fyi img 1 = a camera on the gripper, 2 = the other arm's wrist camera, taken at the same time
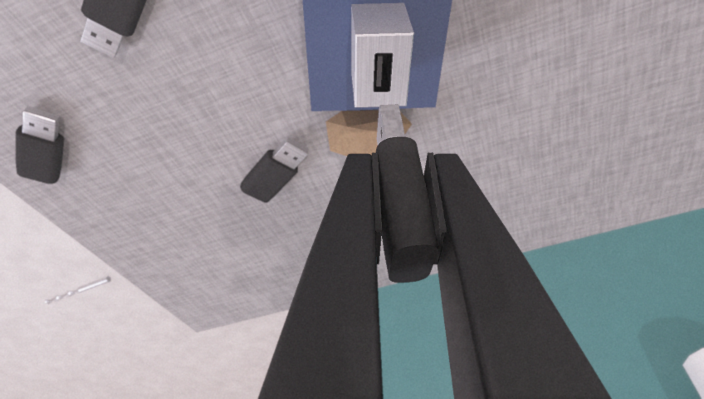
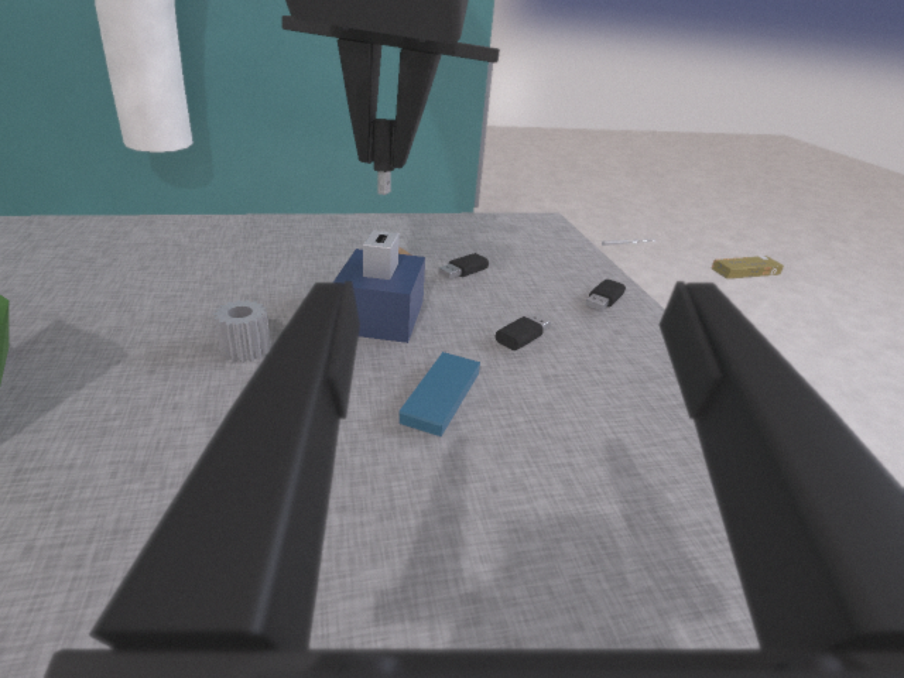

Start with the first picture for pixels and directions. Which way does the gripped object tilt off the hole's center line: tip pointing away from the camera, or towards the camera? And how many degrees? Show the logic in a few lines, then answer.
If it were straight, the gripped object would be seen about 37° from end-on
It's seen about 48° from end-on
Its back end leans 48 - 37 = 11° away from the camera, so its tip points towards the camera
=> towards, 11°
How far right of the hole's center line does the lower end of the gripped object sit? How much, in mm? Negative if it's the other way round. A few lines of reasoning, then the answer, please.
Tip at [387, 121], hole at [382, 73]
Gap along the axis ≈ 28.1 mm
Pushed straight in, it lands at [376, 62]
Its miss has a component of 4.2 px left
Scale that way ≈ 3.51 px/mm
Offset = 4.2 / 3.51 = 1.2 mm
=> -1.2
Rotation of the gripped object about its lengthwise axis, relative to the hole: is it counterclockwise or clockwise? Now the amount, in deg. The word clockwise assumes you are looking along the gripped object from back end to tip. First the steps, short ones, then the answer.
Across its tip, its midline runs from [377, 122] to [396, 121]
Matched to the hole, that would run from [377, 122] to [396, 121]
So it's rolled about 0°
=> 0°
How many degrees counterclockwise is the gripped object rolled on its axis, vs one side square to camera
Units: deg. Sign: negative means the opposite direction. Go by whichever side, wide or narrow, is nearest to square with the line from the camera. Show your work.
Across its tip, its midline runs from [377, 122] to [396, 121]
Square to the camera, that would run from [377, 123] to [396, 119]
So it's rolled about 11° clockwise
=> -11
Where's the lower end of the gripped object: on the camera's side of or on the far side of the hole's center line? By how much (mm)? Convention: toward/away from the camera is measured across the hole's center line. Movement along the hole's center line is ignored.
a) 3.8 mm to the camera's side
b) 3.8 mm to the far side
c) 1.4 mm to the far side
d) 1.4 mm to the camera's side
a
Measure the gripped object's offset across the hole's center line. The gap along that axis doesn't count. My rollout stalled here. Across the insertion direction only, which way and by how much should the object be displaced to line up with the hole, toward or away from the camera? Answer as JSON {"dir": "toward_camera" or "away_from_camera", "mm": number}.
{"dir": "away_from_camera", "mm": 3.8}
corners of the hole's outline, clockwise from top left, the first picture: [374, 53], [393, 52], [390, 92], [372, 92]
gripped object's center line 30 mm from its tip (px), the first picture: [406, 230]
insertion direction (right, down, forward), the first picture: [-0.05, -0.72, 0.69]
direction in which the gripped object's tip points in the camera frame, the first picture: [-0.09, -0.83, 0.55]
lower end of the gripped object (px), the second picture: [383, 193]
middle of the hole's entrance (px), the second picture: [381, 238]
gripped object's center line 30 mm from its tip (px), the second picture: [385, 135]
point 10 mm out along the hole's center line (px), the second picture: [381, 222]
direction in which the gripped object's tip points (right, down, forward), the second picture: [-0.06, 0.93, 0.36]
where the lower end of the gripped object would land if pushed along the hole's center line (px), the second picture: [383, 241]
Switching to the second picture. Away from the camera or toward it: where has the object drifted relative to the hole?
Toward it
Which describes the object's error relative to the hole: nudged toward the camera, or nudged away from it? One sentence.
It's nudged toward the camera.
